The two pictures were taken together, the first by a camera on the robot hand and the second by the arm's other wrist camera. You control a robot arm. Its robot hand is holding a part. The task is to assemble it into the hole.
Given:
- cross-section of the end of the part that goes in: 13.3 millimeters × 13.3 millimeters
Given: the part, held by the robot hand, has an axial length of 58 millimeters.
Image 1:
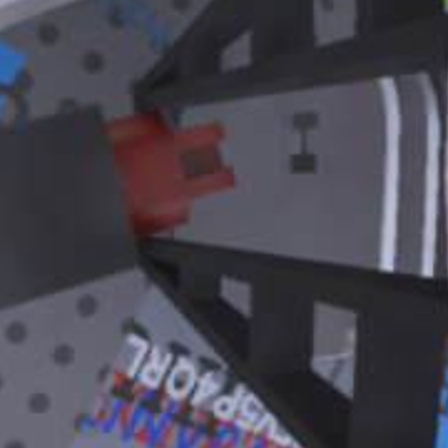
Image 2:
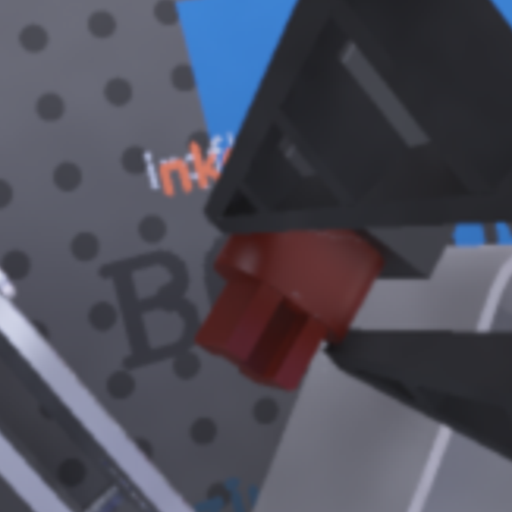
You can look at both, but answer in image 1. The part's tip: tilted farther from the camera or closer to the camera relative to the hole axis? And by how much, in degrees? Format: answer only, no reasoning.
Closer, 1°
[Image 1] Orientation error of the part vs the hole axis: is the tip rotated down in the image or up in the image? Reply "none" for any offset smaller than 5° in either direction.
Up
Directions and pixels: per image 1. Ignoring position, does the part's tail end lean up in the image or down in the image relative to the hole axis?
Down
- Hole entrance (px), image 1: (298, 141)
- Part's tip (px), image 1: (214, 154)
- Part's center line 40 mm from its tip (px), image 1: (29, 206)
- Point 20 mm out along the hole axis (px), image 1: (220, 135)
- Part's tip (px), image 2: (241, 366)
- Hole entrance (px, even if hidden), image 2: (149, 481)
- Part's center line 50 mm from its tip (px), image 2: (390, 106)
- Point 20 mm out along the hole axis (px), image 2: (244, 394)
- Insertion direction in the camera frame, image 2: [-0.73, 0.65, -0.22]
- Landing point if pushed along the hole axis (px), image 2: (135, 464)
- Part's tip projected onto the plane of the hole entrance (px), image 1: (301, 160)
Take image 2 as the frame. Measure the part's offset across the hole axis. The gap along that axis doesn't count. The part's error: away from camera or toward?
Toward the camera.
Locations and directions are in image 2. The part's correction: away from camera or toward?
Away from the camera.
